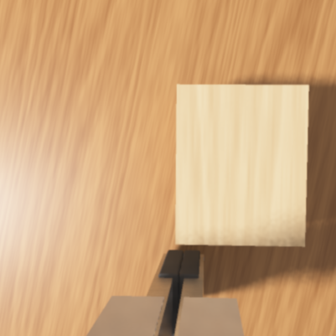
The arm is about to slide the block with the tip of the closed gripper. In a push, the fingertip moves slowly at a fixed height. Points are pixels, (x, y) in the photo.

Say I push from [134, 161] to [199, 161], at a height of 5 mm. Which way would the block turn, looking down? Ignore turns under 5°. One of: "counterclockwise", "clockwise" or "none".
none
